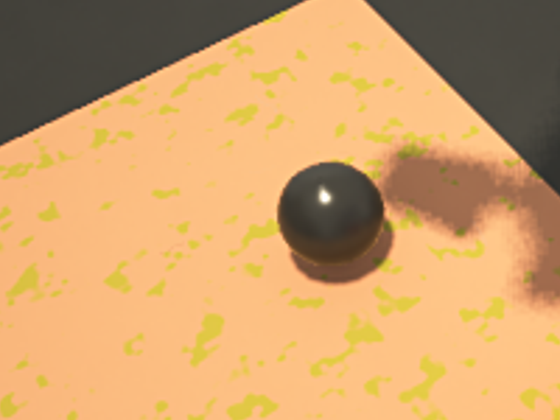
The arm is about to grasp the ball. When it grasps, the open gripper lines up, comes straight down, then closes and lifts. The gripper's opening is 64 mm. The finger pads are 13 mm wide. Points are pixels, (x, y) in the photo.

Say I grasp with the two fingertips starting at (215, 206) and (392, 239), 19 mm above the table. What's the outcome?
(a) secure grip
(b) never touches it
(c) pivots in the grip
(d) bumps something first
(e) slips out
a
